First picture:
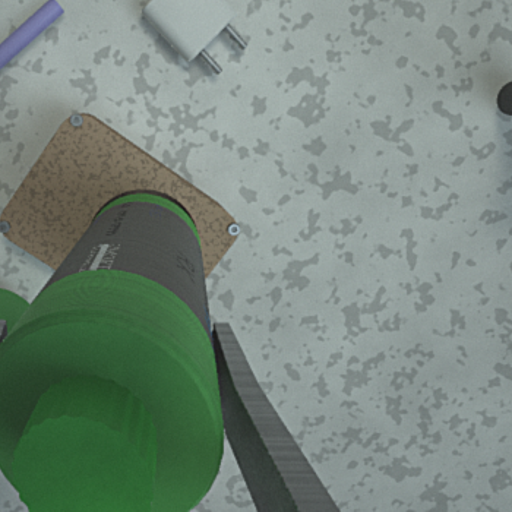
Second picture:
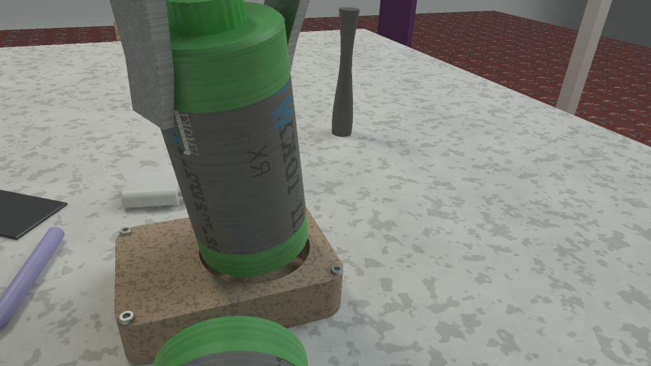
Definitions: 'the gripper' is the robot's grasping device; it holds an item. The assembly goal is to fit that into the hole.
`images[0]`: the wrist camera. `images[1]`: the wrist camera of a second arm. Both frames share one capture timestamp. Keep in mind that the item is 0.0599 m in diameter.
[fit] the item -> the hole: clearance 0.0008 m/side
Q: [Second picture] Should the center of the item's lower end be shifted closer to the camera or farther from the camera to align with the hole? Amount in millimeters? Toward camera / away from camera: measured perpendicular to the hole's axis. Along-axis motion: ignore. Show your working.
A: The second picture: leading end at x=254, y=237, hole at x=255, y=246
The first picture: leading end at x=143, y=247, hole at x=142, y=243
Let g be the gap along the axis, d the offset away from the second picture's camera, and s the offset to the right in the second picture
s ≈ 0.0 mm
In the second picture it looks 4.7 mm out along the axis: 0.8 g + 0.61 d = 4.7
In the first picture it looks 0.1 mm across the axis (right is positive): 0.85 d + 0.52 s = 0.1
Solving: g = 5.8 mm, d = 0.1 mm
=> Closer, 0.1 mm
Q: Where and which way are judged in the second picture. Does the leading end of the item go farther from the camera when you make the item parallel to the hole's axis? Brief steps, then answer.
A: If it were straight, the item would be seen about 54° from end-on
It's seen about 47° from end-on
Its rear end leans 54 - 47 = 7° closer to the camera, so its leading end points farther from the camera
=> No
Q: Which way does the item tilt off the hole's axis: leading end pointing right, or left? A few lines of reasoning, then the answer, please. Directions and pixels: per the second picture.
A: Leading end at x=254, y=237
50 mm back along its center line: x=239, y=164
If it were straight, that would be at x=251, y=156
The difference has a component of 12.3 px left
At about 2.05 px/mm, that's 12.3 / 2.05 = 6.0 mm
Its rear end leans asin(6.0 / 50) = 7° that way, so its leading end points right
=> Right
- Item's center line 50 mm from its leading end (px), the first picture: x=131, y=292
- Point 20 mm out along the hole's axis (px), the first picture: x=145, y=258
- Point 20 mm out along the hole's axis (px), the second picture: x=253, y=216
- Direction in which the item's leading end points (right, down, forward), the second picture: [0.06, 0.79, 0.61]
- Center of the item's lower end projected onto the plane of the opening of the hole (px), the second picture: x=255, y=245
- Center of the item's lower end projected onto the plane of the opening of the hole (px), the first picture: x=142, y=243
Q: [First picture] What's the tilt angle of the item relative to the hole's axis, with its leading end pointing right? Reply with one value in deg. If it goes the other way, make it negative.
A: 10
